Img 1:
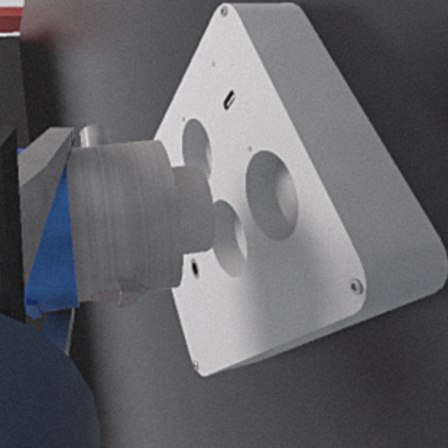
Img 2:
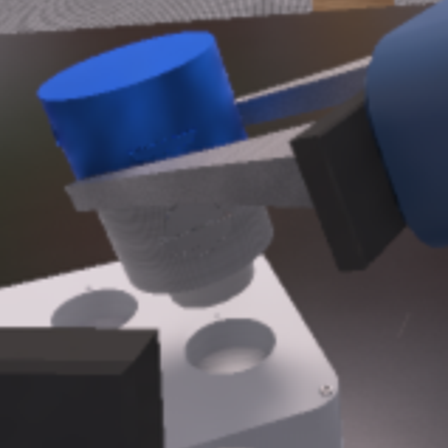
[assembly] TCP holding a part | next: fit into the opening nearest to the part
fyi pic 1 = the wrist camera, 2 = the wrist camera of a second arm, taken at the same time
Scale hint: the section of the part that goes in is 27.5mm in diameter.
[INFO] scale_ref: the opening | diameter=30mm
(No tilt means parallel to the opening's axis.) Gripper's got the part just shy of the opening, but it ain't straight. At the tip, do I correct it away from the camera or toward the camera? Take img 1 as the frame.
Away

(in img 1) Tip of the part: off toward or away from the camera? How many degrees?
Toward, 11°

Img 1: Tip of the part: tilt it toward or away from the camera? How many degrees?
Away, 11°

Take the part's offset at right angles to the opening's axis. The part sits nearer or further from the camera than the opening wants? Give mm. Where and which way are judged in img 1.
Further, 1.9 mm.

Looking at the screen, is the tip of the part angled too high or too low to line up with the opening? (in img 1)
Too low

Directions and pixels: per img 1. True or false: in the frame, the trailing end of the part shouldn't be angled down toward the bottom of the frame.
False

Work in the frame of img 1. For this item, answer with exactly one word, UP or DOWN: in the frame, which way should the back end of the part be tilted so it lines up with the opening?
DOWN
